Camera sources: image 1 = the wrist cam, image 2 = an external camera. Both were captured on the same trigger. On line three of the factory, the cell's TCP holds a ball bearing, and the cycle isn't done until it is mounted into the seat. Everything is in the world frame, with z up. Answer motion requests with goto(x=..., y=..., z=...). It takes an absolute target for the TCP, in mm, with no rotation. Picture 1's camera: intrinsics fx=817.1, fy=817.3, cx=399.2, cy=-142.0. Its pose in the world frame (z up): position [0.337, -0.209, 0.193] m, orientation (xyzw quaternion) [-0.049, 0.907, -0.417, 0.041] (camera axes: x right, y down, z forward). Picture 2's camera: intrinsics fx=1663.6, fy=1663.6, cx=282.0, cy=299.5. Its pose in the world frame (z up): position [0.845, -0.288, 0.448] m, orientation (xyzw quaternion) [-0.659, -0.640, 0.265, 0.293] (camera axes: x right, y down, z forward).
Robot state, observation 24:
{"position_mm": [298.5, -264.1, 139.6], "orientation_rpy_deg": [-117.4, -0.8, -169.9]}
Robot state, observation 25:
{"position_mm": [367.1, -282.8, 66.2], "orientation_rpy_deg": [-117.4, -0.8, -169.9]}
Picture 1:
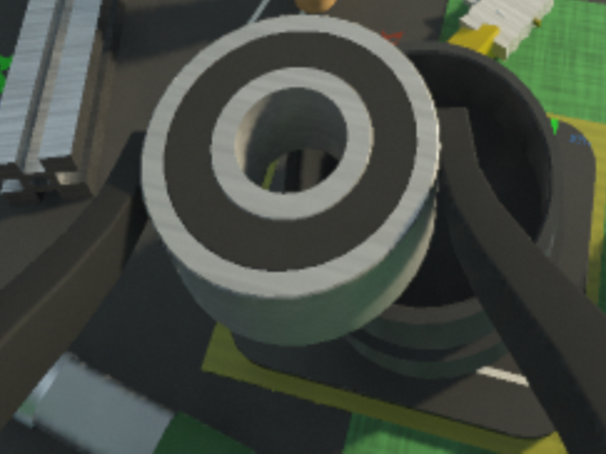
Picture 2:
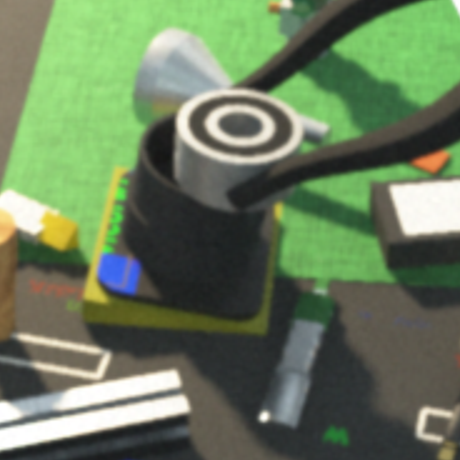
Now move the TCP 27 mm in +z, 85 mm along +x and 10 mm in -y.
goto(x=452.1, y=-292.8, z=93.2)

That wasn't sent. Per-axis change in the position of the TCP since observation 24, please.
[68.6, -18.7, -73.4]
